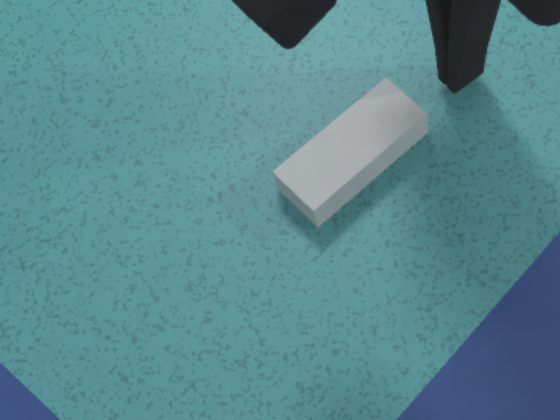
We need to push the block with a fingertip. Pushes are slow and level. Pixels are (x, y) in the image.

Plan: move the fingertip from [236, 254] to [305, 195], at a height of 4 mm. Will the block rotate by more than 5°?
No.
